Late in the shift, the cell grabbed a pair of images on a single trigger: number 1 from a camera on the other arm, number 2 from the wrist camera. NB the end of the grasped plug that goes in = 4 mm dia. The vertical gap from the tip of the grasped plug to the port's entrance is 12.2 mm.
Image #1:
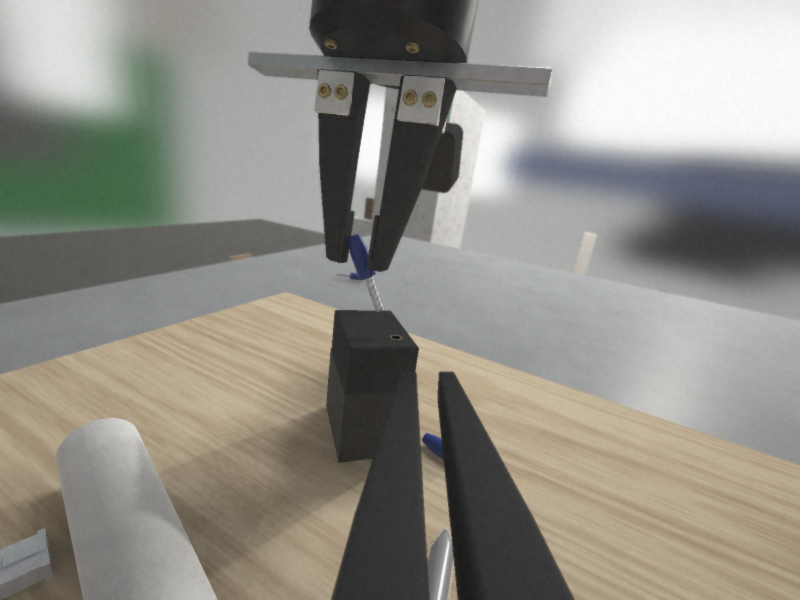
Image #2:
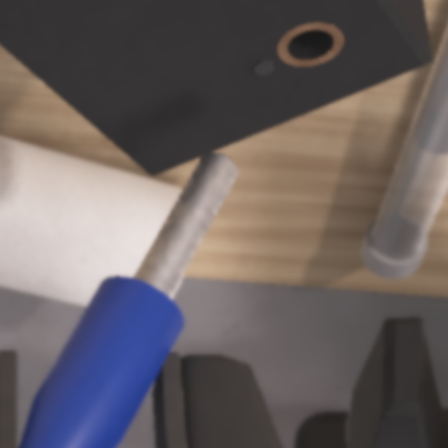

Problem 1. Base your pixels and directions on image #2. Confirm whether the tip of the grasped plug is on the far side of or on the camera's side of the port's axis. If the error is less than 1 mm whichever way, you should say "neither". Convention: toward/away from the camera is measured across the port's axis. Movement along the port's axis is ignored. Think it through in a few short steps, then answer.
Image #2: tip at [221, 162], port at [310, 45]
Image #1: tip at [380, 311], port at [396, 337]
Let g be the gap along the axis, d the offset away from image #2's camera, and s the offset to the right in image #2
s ≈ -9.5 mm
In image #2 it looks 9.4 mm out along the axis: 0.78 g + 0.63 d + 0.03 s = 9.4
In image #1 it looks 11.3 mm out along the axis: 0.91 g - 0.42 d - 0.02 s = 11.3
Solving: g = 12.3 mm, d = 0.2 mm
Answer: neither
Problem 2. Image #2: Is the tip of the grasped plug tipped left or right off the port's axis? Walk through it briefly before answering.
Tip at [221, 162]
30 mm back along its center line: [82, 410]
If it were straight, that would be at [241, 446]
The difference has a component of 152.4 px left
At about 11.27 px/mm, that's 152.4 / 11.27 = 13.5 mm
Its tail end leans asin(13.5 / 30) = 27° that way, so its tip points right
Answer: Right
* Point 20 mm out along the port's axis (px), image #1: [401, 299]
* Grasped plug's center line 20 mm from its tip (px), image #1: [366, 272]
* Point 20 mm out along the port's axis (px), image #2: [328, 217]
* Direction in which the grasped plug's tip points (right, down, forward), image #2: [0.48, -0.81, 0.33]
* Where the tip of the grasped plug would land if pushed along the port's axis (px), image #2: [214, 61]
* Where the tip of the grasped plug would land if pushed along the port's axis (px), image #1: [377, 334]
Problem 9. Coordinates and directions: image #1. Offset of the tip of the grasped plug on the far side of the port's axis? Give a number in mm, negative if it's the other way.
0.6
